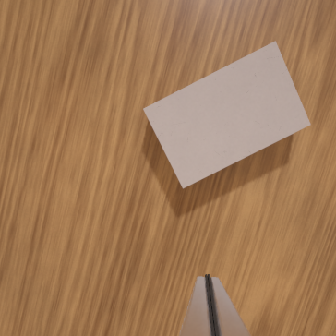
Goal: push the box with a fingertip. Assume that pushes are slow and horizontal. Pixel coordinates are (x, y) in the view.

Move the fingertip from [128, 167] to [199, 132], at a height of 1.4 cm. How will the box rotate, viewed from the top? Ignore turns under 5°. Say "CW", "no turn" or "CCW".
no turn
